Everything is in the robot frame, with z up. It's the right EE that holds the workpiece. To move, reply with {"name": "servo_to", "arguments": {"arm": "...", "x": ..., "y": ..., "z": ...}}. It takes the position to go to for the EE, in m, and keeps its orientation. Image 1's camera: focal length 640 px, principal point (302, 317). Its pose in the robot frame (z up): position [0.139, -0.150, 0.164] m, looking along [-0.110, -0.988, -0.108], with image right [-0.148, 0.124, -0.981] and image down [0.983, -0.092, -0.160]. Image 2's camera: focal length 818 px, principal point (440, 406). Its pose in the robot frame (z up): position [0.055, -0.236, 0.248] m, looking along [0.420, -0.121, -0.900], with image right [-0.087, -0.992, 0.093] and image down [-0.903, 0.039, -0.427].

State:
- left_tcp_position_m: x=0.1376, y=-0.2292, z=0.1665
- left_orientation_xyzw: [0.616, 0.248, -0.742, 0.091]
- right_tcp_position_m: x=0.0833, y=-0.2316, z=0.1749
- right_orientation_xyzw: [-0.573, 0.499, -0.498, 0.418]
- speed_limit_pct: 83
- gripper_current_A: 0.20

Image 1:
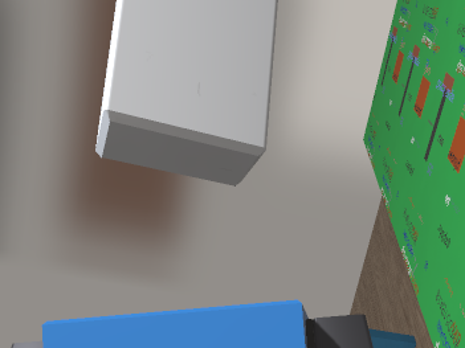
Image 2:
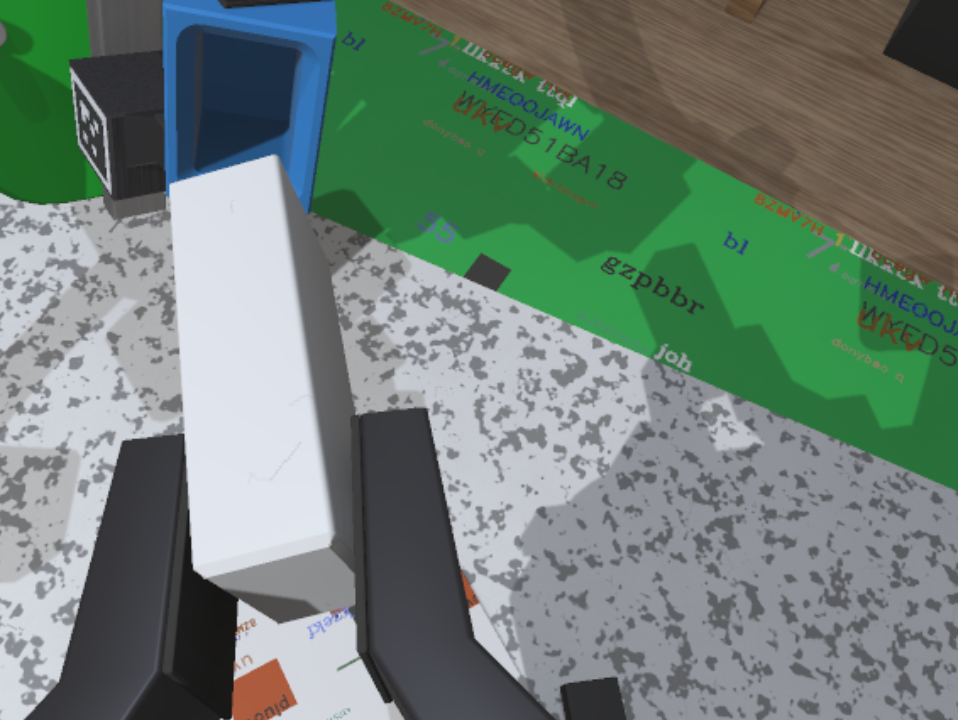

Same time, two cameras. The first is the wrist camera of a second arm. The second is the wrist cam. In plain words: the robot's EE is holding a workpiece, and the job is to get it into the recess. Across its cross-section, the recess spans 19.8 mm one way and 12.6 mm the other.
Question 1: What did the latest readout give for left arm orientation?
[0.616, 0.248, -0.742, 0.091]

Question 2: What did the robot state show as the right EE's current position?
x=0.0833, y=-0.2316, z=0.1749

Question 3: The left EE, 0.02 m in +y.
{"name": "servo_to", "arguments": {"arm": "left", "x": 0.1376, "y": -0.2092, "z": 0.1665}}
